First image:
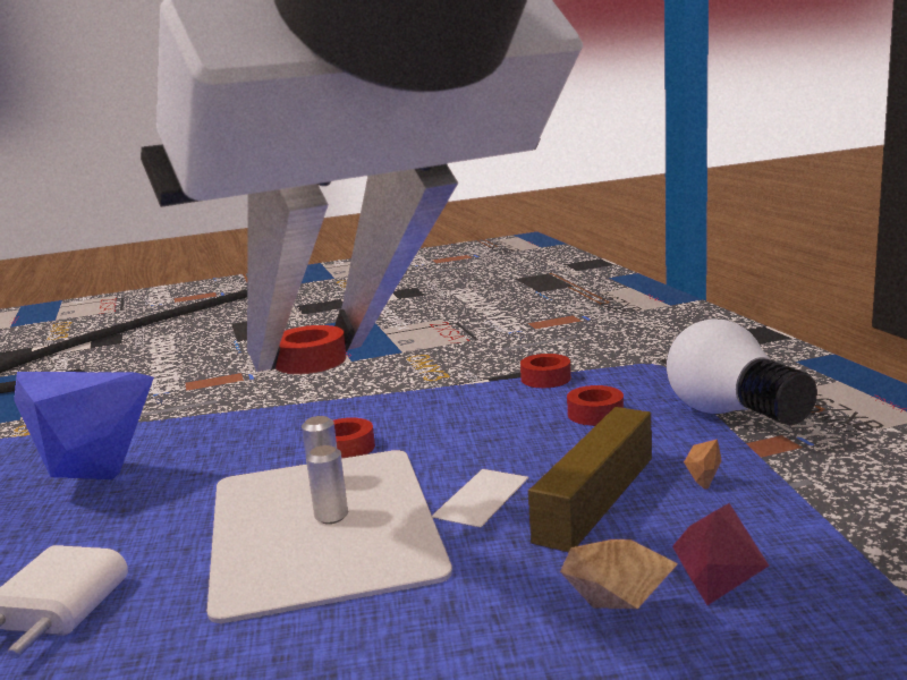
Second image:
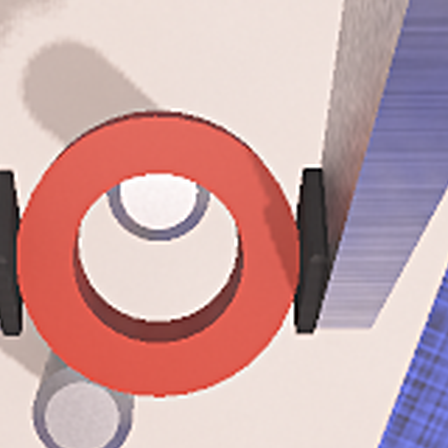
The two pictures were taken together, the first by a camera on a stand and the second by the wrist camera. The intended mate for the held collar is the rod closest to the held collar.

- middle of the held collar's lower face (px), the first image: (310, 361)
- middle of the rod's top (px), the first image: (322, 450)
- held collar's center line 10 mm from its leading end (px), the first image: (307, 338)
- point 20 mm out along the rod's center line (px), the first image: (316, 405)
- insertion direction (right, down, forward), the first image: [0.08, 0.95, 0.31]
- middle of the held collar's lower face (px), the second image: (158, 243)
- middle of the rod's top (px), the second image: (158, 191)
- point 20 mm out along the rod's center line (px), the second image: (158, 210)
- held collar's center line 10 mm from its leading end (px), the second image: (158, 258)
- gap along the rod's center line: 38.6 mm
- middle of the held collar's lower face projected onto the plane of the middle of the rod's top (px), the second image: (158, 199)
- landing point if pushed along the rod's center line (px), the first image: (322, 449)

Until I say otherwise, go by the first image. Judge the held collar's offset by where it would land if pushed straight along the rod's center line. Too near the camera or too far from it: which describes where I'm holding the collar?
Too far from it.

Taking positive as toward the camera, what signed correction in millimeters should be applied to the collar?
+1.1 mm

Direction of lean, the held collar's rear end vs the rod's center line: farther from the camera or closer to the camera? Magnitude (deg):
0°

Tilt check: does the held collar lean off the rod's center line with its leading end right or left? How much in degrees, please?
0°
